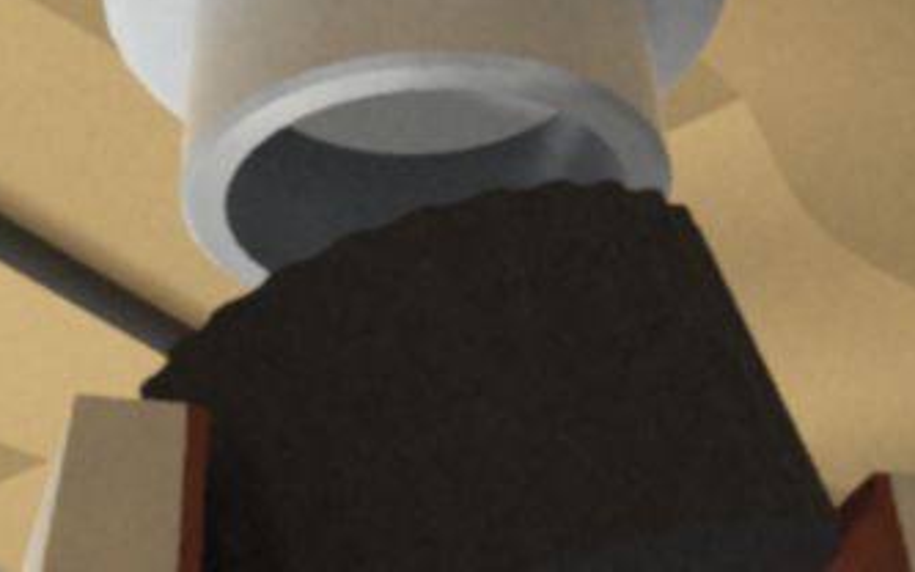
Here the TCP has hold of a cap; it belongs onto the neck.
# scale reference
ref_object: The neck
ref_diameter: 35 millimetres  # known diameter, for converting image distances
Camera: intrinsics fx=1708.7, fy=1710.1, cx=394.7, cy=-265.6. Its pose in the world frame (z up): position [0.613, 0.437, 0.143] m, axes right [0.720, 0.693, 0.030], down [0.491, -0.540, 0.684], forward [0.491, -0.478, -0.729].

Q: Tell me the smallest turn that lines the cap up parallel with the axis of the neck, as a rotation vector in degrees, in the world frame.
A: [9, -15, 0]

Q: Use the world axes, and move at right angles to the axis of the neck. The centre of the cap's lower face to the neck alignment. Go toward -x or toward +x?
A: -x

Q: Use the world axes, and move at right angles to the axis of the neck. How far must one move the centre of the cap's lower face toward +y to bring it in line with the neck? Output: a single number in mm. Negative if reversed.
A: 2.1

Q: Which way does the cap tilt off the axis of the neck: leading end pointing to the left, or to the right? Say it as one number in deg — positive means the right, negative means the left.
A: -16.3

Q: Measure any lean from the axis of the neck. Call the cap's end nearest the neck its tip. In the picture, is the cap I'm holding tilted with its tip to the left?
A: Yes

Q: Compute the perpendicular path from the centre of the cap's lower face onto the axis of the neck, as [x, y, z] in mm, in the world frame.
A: [-1.3, 2.1, 0.0]

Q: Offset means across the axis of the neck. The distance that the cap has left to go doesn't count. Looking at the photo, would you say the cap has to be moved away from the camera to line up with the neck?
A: No

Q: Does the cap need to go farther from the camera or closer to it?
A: Closer to the camera, by 2.4 mm.

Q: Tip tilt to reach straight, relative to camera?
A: 4.6° away from the camera.

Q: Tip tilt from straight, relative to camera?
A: 4.6° toward the camera.

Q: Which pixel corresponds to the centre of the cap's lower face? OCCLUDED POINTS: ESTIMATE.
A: (424, 348)

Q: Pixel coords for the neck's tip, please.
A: (427, 207)

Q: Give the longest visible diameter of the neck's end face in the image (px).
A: 475 px

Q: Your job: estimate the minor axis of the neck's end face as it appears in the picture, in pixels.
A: 256 px

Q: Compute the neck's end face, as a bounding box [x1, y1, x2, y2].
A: [189, 66, 663, 324]

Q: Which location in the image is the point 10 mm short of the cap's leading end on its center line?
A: (474, 494)

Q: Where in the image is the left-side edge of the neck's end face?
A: (191, 218)

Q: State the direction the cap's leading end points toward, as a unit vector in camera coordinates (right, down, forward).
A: [-0.31, -0.70, 0.65]

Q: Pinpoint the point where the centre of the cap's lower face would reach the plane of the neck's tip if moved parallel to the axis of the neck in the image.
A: (418, 226)

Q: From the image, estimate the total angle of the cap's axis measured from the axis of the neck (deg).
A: 16.9 degrees
